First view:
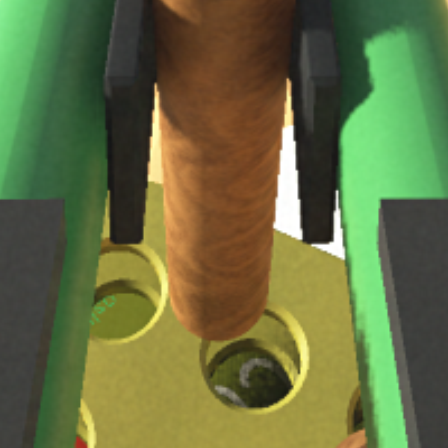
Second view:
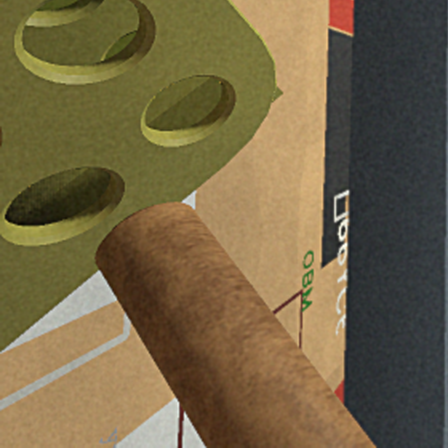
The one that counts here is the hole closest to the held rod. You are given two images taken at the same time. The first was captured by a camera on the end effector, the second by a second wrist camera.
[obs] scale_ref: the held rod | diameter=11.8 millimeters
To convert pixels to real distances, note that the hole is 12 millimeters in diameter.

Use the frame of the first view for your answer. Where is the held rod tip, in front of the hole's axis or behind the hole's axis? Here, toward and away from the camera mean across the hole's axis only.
behind
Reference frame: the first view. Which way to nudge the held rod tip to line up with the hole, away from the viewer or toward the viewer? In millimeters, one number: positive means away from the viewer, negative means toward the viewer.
-3
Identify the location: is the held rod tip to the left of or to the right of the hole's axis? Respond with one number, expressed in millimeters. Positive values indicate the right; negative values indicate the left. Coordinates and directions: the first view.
-5
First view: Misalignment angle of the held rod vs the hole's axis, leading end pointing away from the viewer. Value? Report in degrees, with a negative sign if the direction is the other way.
-1
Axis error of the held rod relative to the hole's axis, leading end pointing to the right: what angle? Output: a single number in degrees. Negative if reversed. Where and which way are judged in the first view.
0
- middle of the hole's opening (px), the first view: (254, 354)
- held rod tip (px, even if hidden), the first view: (218, 293)
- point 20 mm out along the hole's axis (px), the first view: (258, 295)
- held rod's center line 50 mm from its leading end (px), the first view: (222, 82)
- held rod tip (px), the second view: (144, 230)
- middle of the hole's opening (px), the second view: (66, 206)
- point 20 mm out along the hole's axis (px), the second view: (126, 308)
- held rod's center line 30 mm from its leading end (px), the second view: (262, 403)
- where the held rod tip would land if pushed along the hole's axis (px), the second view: (110, 180)
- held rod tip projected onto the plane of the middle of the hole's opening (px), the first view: (218, 326)
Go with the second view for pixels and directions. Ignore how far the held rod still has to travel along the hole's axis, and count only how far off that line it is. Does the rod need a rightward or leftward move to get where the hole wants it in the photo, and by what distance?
Leftward, 6 mm
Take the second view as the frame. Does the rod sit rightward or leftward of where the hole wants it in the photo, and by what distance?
Rightward, 6 mm
